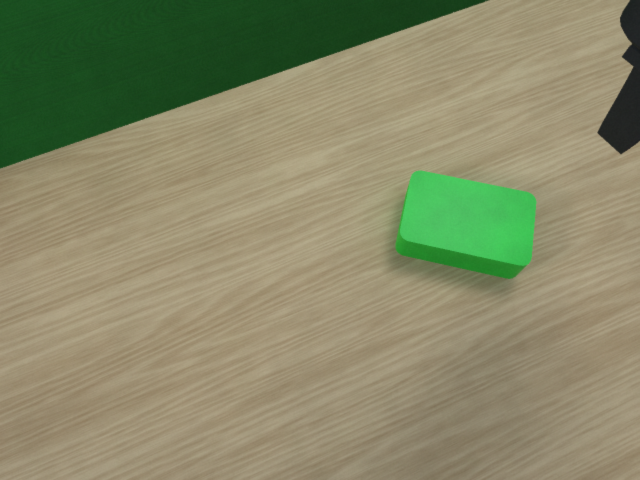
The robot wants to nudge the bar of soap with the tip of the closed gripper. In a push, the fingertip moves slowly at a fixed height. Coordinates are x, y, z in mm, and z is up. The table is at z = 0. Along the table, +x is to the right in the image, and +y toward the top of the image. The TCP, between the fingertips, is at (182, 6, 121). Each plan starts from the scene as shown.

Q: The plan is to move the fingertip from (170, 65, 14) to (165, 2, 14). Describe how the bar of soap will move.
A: It slides, and turns clockwise by about 35° (seen from above).

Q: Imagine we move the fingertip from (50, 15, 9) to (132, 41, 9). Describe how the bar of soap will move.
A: It slides, and turns clockwise by about 40° (seen from above).

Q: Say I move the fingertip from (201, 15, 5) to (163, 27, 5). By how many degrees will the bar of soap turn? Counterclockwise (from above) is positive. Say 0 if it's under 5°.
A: 17

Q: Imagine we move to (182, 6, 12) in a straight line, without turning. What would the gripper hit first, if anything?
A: The bar of soap

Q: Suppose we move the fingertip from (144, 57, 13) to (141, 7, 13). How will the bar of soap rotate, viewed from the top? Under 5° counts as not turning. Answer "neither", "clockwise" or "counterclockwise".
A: clockwise

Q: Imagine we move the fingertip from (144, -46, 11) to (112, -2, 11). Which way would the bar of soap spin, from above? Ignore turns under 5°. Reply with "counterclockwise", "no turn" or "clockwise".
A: clockwise

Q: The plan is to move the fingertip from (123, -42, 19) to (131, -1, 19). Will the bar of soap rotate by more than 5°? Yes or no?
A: No

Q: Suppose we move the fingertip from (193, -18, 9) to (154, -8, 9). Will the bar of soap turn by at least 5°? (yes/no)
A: yes

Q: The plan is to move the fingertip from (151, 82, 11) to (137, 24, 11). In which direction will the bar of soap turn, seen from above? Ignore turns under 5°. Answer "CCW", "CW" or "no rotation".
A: no rotation

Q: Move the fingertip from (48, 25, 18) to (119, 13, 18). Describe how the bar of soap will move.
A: It slides along with almost no turn.

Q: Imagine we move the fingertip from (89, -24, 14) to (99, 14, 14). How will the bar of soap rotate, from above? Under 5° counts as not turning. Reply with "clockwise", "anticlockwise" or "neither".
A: clockwise

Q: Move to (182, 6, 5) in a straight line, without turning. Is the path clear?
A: No.

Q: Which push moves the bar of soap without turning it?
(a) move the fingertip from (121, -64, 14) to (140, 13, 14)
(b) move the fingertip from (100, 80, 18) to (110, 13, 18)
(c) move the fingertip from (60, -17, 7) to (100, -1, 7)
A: (c)
